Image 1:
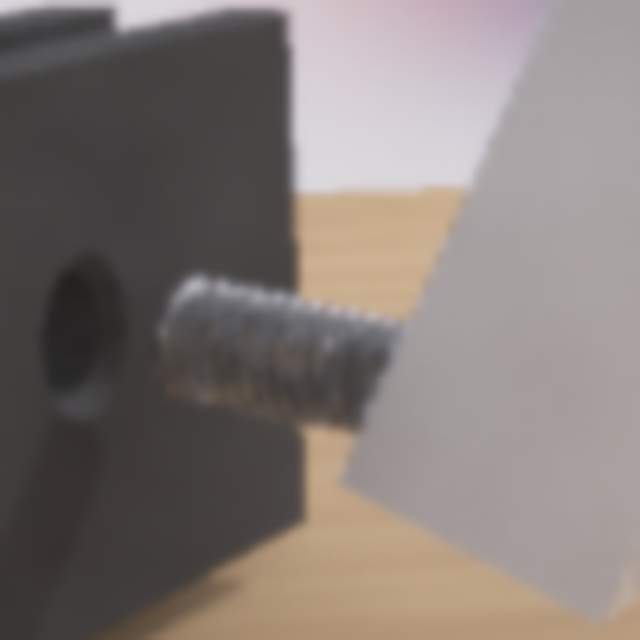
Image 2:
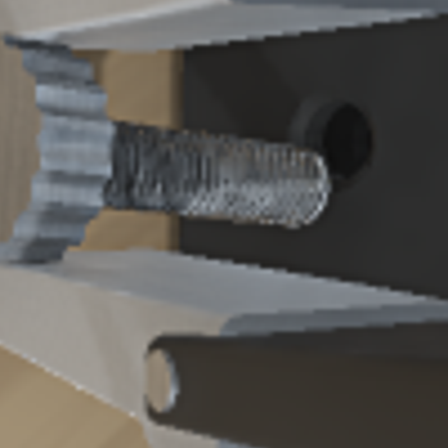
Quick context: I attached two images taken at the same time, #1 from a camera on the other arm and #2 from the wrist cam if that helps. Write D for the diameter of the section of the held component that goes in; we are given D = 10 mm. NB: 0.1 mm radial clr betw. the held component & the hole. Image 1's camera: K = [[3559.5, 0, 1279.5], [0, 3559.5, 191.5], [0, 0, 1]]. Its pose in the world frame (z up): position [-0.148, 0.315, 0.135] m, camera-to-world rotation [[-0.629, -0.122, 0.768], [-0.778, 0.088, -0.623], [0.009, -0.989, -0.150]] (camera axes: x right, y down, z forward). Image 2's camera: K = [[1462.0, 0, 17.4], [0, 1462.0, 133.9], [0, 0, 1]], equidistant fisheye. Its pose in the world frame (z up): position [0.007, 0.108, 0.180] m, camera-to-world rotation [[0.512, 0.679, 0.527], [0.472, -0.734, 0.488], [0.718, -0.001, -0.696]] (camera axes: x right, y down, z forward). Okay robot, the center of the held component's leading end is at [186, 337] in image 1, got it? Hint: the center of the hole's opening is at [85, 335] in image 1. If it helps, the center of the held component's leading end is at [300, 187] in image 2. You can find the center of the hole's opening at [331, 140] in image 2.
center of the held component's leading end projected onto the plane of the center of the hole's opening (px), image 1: [122, 334]
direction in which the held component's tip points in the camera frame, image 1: [-0.96, -0.18, 0.22]
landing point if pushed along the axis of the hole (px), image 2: [323, 186]
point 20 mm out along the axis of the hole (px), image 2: [240, 136]
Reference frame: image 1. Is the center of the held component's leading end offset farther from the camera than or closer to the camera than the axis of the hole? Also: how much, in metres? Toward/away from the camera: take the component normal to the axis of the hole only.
farther, 0.0060 m
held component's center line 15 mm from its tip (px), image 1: [355, 373]
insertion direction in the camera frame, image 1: [-0.99, -0.03, 0.17]
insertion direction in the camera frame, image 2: [0.70, 0.03, 0.72]
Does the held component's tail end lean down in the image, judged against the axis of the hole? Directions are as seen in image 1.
yes
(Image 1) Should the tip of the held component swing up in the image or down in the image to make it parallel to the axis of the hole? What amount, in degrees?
down, 8°
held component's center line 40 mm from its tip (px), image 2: [54, 157]
